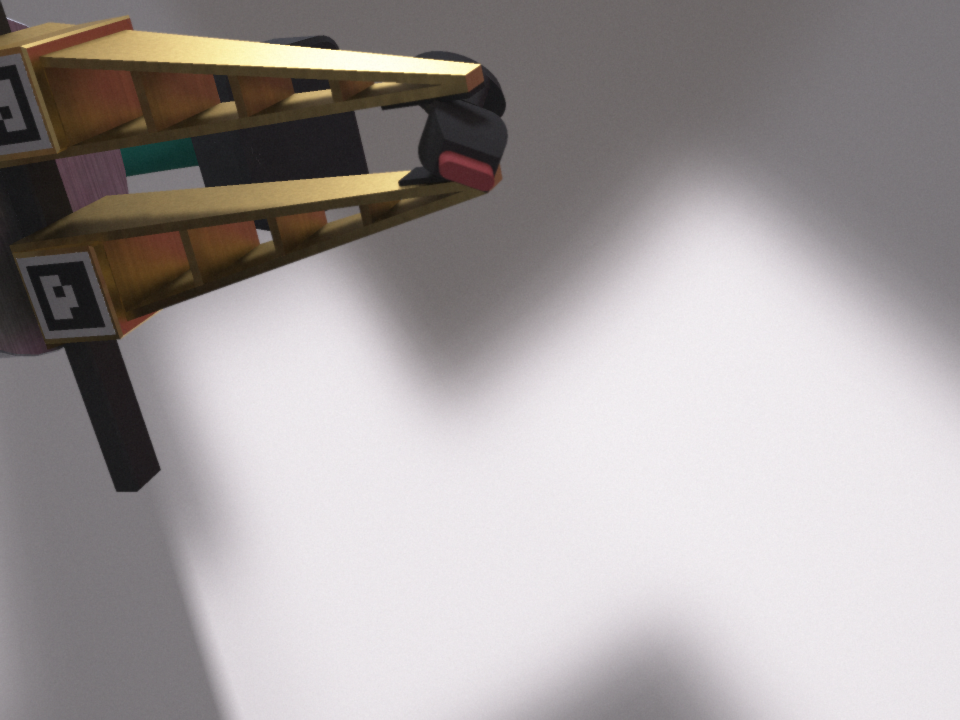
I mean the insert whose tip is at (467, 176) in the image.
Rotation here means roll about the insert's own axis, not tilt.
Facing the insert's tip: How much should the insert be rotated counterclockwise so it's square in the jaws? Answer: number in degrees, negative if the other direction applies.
+31

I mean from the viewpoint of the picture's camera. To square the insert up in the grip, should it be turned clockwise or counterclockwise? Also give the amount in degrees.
Counterclockwise, 31°

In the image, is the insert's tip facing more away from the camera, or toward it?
Toward

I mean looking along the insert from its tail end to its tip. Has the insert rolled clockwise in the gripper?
No
